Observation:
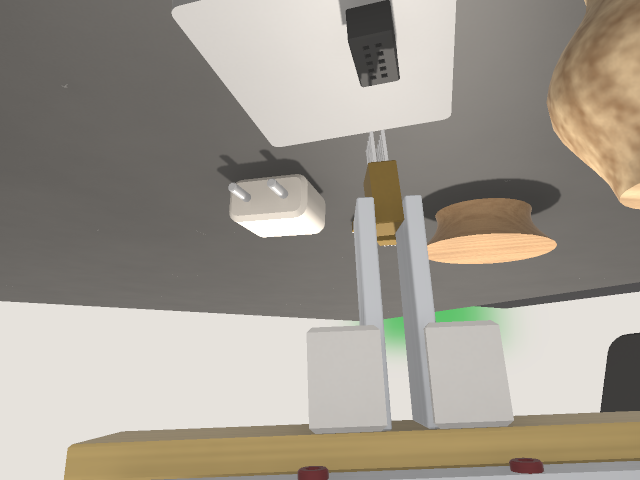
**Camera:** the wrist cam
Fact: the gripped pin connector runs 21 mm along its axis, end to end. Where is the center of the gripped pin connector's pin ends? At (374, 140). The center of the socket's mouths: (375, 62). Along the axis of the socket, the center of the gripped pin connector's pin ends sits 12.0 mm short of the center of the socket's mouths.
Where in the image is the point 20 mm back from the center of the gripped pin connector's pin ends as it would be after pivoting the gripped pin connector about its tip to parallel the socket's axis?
(382, 222)

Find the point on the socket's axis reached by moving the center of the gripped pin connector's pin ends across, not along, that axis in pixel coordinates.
(380, 111)

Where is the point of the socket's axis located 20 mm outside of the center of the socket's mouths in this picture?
(384, 146)

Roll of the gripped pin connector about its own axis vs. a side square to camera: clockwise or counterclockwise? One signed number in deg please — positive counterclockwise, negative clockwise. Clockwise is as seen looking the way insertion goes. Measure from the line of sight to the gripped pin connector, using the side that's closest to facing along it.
-9

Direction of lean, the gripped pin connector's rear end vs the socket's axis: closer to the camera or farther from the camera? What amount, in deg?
Farther, 5 deg

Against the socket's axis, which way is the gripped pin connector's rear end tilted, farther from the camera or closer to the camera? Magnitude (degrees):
Farther, 5 deg

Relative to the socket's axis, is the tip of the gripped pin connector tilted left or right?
Left

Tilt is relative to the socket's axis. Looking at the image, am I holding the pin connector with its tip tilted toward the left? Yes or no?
Yes

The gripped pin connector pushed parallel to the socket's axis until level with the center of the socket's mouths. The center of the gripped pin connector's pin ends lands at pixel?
(370, 96)

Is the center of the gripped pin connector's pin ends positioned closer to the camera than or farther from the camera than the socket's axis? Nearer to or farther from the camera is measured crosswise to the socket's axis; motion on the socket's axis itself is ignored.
Farther

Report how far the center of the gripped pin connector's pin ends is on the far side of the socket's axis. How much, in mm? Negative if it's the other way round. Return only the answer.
12.3

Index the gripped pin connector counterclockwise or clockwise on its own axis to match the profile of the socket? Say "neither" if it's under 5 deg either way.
Counterclockwise

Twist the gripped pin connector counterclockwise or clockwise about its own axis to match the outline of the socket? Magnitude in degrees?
Counterclockwise, 13 deg

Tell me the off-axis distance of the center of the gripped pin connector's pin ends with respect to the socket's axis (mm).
12.5 mm
